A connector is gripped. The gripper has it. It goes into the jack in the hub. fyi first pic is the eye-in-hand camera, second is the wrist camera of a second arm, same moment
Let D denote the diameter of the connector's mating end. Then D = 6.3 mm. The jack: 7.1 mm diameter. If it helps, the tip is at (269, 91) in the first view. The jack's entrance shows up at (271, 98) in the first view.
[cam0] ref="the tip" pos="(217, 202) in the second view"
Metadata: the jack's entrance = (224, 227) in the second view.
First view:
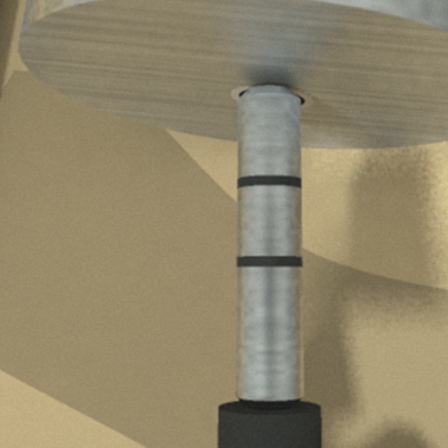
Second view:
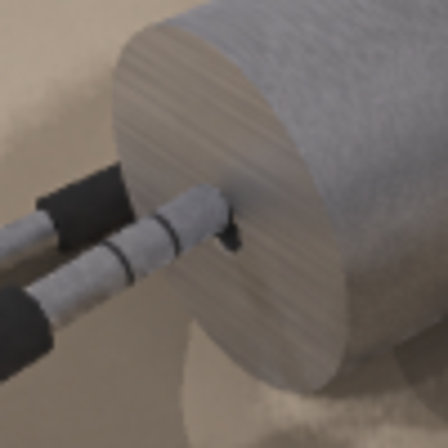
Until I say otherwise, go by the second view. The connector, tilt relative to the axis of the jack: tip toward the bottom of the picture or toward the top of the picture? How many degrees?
5° up
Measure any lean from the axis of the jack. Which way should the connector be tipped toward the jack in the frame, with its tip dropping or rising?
dropping
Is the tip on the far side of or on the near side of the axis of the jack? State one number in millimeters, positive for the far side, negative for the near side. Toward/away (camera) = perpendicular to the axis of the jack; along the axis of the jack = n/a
-2.2
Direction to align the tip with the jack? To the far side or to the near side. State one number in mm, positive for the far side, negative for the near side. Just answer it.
2.2
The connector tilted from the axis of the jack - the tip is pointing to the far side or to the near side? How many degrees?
3° to the far side
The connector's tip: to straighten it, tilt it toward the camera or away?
Toward, by 3°.
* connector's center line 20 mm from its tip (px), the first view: (269, 294)
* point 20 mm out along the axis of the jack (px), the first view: (252, 290)
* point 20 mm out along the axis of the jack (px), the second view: (93, 291)
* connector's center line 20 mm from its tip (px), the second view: (94, 277)
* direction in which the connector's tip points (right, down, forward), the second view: [0.71, -0.48, 0.51]
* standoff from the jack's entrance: 0.4 mm
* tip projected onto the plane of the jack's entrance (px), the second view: (220, 201)
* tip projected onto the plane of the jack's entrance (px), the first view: (269, 87)
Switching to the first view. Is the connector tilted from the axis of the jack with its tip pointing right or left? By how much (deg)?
6° left
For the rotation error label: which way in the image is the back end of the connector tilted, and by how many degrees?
Right, 6°
